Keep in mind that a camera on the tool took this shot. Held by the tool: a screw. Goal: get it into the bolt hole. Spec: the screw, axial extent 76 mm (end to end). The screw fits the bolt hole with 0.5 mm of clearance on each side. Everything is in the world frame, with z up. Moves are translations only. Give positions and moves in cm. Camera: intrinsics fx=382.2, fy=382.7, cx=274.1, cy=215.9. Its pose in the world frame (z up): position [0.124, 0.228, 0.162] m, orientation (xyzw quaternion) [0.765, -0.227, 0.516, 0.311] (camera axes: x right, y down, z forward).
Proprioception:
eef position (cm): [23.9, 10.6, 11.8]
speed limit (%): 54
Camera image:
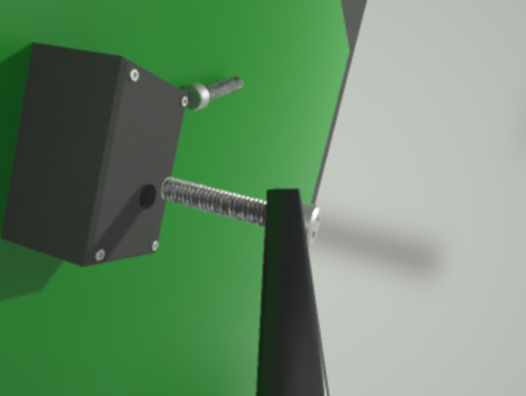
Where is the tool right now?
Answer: [23.9, 10.6, 11.8]

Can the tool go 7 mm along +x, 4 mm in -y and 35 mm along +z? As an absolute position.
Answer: [24.6, 10.2, 15.3]

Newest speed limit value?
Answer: 54%
